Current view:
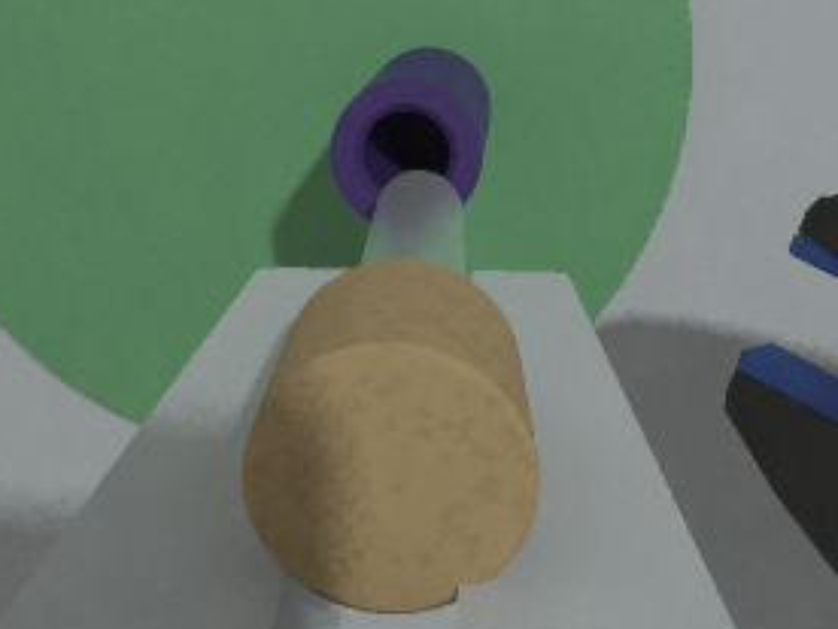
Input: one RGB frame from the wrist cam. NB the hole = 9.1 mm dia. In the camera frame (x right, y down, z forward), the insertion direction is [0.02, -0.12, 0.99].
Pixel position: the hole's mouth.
(405, 155)
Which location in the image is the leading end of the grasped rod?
(419, 211)
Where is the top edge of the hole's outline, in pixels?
(404, 111)
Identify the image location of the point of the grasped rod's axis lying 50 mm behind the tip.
(403, 361)
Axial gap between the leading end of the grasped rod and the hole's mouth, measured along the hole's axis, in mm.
Hard to tell when looking along the axis: roughly 0 to 7 mm. A look from the side would settle it.
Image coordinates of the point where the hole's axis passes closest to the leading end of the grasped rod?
(405, 156)
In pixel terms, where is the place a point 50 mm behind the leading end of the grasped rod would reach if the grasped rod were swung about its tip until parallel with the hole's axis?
(361, 372)
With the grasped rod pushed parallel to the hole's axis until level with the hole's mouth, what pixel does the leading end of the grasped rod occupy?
(419, 211)
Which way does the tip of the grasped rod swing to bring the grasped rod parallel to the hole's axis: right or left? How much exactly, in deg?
Right, 3°
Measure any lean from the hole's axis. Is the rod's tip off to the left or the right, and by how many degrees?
The left, 3°
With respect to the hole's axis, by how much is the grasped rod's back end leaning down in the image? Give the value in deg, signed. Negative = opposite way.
-1
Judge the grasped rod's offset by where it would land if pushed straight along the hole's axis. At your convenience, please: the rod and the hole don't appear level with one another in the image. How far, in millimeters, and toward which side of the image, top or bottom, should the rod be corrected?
Toward the top, 5.8 mm
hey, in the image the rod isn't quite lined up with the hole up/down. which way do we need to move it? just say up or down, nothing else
up
